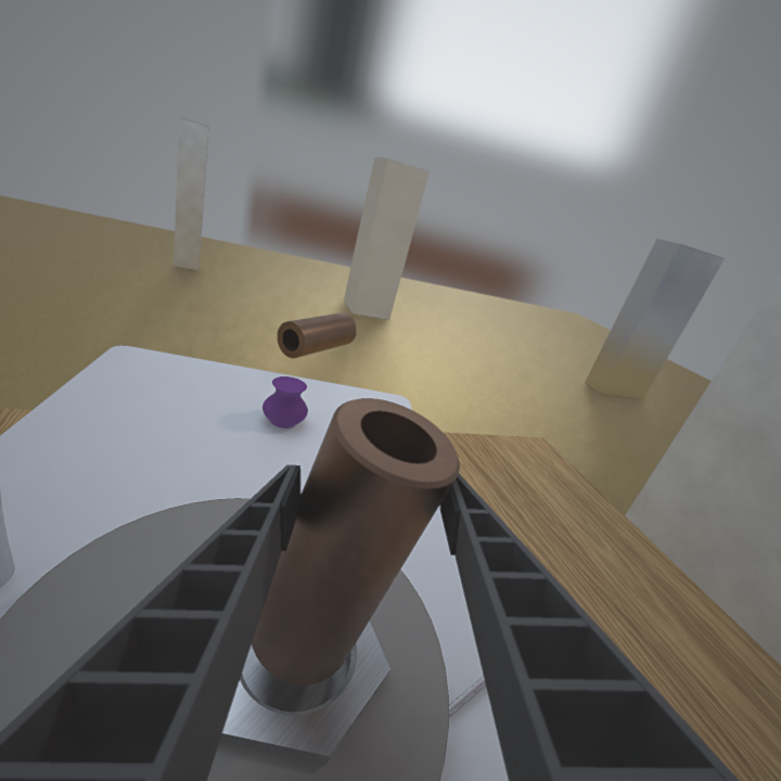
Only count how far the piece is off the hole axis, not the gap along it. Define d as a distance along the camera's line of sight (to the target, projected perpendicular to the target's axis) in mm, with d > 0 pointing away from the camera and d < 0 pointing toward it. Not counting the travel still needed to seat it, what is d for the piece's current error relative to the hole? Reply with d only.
2.6
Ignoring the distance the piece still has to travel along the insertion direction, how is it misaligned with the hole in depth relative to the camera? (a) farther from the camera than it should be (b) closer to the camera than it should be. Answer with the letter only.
a
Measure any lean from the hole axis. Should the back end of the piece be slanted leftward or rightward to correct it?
It should be slanted leftward.
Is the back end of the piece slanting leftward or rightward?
It slants rightward.
